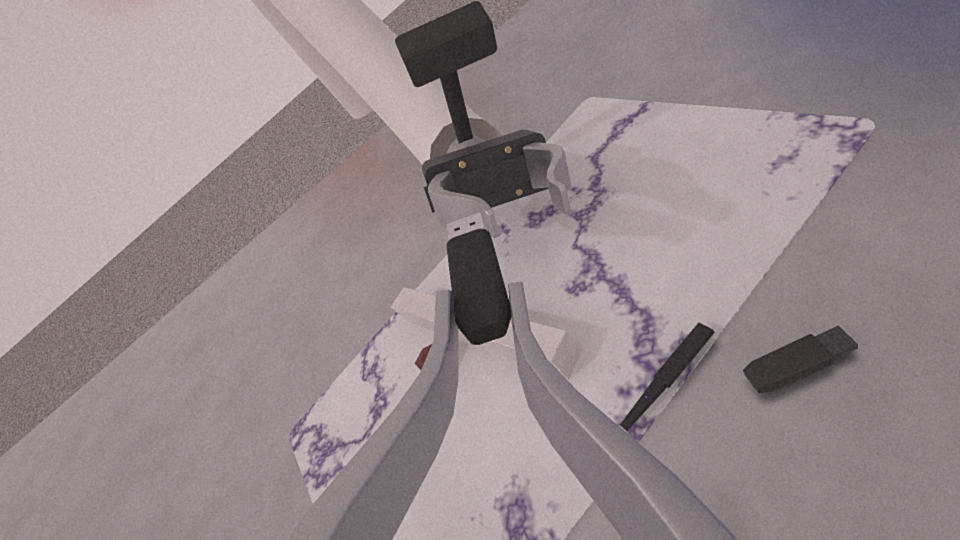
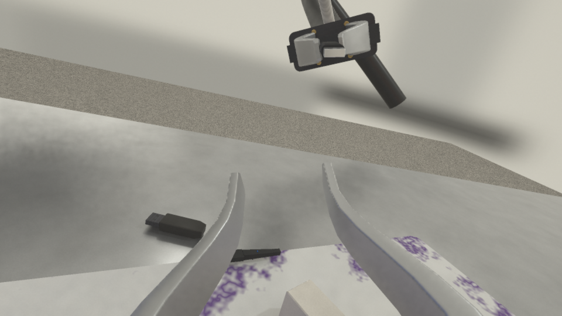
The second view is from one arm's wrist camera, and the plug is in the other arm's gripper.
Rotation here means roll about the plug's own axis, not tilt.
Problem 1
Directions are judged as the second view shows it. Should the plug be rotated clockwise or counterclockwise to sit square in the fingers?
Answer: counterclockwise
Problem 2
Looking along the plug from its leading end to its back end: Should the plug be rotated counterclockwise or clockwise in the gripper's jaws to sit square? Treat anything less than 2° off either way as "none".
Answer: counterclockwise
